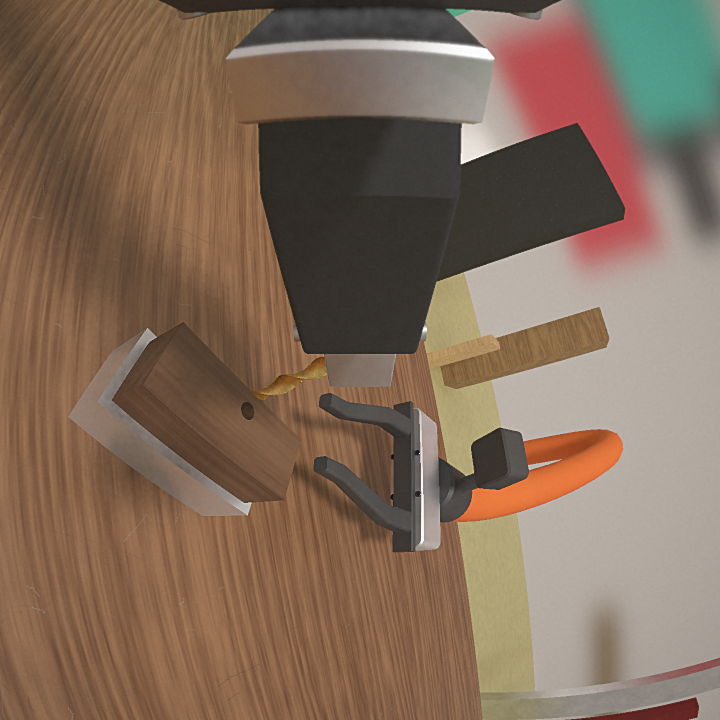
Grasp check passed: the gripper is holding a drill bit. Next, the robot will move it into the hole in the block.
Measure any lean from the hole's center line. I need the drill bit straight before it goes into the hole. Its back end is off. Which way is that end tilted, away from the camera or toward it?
Away from the camera.
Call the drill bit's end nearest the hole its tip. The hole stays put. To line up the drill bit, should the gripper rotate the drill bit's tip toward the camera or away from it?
Rotate the tip 4° away from the camera.
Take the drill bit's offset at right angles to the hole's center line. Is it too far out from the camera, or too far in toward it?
Too far in toward the camera, 11 mm.
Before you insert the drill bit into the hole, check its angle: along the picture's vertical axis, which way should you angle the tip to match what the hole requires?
Up
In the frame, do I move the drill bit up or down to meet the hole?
down
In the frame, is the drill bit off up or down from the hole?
up
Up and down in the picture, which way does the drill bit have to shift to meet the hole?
Down
